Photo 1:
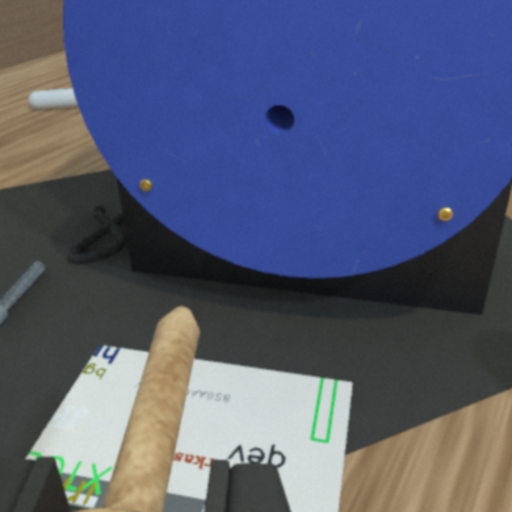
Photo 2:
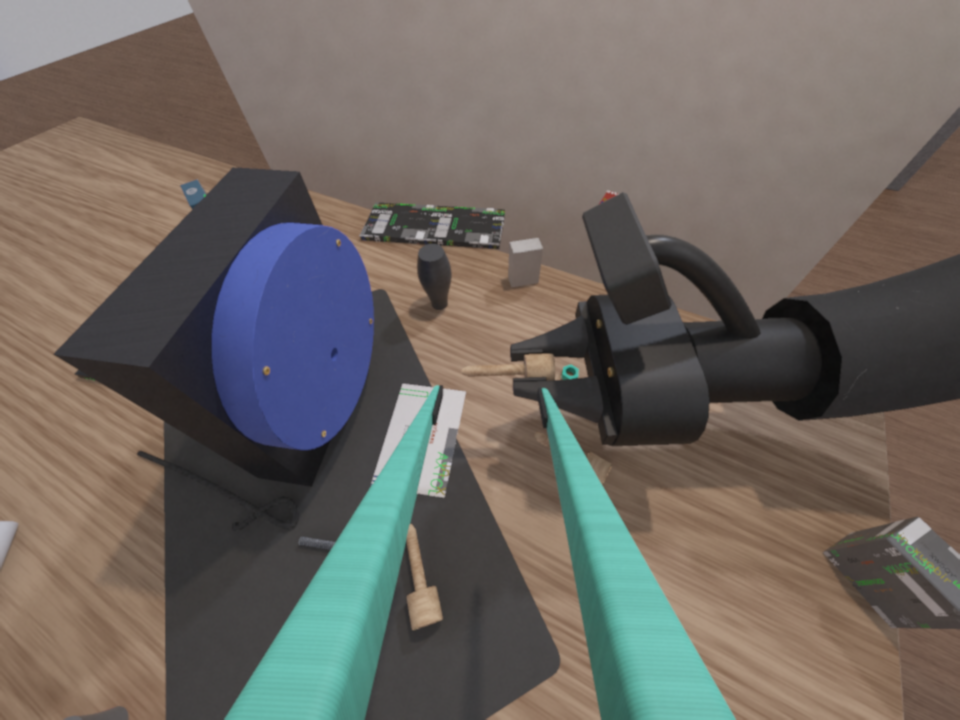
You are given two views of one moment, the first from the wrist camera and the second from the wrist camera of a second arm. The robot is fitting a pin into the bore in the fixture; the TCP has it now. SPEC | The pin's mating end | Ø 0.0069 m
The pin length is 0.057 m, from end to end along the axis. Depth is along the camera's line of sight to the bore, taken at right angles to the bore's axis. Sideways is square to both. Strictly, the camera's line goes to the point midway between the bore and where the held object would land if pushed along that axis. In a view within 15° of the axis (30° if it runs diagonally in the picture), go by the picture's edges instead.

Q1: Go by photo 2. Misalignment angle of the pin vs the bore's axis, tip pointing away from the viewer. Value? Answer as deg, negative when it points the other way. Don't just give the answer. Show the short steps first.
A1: If it were straight, the pin would be seen about 81° from end-on
It's seen about 86° from end-on
Its back end leans 86 - 81 = 5° away from the viewer, so its tip points toward the viewer
So: -5
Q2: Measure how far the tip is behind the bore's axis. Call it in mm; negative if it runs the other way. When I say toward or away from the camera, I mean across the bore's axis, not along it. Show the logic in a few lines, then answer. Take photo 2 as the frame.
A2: Photo 2: tip at [461, 371], bore at [334, 354]
Photo 1: tip at [182, 314], bore at [279, 119]
Let g be the gap along the axis, d the offset away from photo 2's camera, and s the offset downward in photo 2
s ≈ 1.2 mm
In photo 2 it looks 74.7 mm out along the axis: 0.89 g + 0.46 d = 74.7
In photo 1 it looks 0.9 mm across the axis (right is positive): 0.85 d - 0.53 s = 0.9
Solving: g = 83.0 mm, d = 1.8 mm
So: +1.8
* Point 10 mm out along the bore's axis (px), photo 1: [272, 132]
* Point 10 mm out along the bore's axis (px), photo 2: [349, 356]
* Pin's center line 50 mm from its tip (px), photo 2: [542, 368]
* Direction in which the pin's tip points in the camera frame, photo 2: [-1.00, 0.04, 0.03]
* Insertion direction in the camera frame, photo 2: [-0.99, -0.12, 0.11]
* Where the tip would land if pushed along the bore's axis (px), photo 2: [335, 356]
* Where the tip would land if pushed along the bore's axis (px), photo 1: [279, 126]
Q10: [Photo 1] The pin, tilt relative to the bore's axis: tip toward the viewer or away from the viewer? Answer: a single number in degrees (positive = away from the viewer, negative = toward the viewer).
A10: +5
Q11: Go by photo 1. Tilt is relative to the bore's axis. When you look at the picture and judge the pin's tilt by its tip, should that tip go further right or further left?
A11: The tip should go further right.
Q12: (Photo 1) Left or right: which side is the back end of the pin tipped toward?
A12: Right
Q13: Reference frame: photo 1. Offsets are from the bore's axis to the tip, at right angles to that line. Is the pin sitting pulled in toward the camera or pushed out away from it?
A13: Pushed out away from the camera, 2.0 mm.
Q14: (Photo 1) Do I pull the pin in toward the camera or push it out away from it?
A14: Pull it in toward the camera, 2.0 mm.
